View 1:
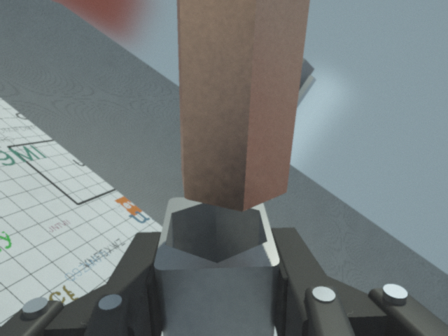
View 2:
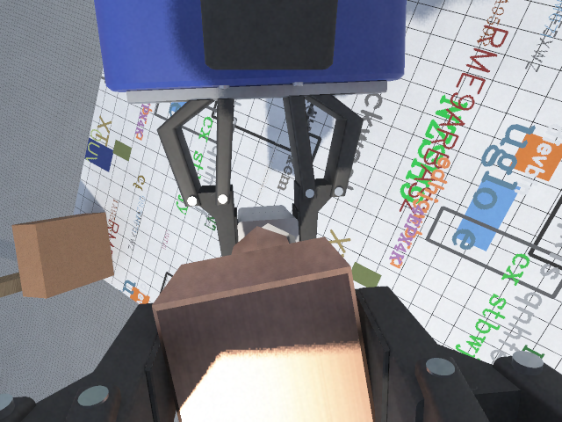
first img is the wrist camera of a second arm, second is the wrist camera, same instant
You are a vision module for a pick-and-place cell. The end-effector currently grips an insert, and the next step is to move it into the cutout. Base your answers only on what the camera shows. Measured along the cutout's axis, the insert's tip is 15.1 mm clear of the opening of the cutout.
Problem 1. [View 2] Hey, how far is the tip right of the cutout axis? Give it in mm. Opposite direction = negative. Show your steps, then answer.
Tip at x=262, y=255, cutout at x=269, y=253
Gap along the axis ≈ 15.1 mm
Pushed straight in, it lands at x=261, y=248
Its miss has a component of 8.6 px left
Scale that way ≈ 1.93 px/mm
Offset = 8.6 / 1.93 = 4.5 mm
Answer: -4.5
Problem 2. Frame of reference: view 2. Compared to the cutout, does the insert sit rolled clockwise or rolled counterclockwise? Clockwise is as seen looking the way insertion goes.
counterclockwise
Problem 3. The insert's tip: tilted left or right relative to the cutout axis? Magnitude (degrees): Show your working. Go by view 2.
Tip at x=262, y=255
50 mm back along its center line: x=264, y=287
If it were straight, that would be at x=270, y=287
The difference has a component of 5.7 px left
At about 2.76 px/mm, that's 5.7 / 2.76 = 2.1 mm
Its back end leans asin(2.1 / 50) = 2° that way, so its tip points right
Answer: right, 2°
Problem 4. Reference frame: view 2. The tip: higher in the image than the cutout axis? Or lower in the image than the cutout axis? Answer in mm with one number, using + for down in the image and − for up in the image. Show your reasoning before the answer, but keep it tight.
Tip at x=262, y=255, cutout at x=269, y=253
Gap along the axis ≈ 15.1 mm
Pushed straight in, it lands at x=261, y=248
Its miss has a component of 5.0 px up in the image
Scale that way ≈ 1.9 px/mm
Offset = 5.0 / 1.9 = 2.6 mm
Answer: -2.6
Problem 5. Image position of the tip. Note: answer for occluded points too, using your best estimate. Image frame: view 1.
x=231, y=184
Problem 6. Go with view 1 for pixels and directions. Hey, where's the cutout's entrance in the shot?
x=216, y=226
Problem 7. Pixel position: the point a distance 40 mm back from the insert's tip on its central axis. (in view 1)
x=238, y=18
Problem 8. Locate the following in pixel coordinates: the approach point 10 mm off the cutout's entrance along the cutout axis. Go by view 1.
x=215, y=196
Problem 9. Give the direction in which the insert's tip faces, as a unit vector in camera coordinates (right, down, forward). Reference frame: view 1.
[-0.03, 0.91, 0.41]
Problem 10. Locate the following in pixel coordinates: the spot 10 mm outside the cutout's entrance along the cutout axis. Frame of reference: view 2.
x=271, y=258
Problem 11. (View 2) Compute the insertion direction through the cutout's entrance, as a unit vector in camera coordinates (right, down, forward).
[-0.10, -0.12, 0.99]
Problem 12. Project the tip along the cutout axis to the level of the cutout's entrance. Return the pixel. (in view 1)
x=231, y=231
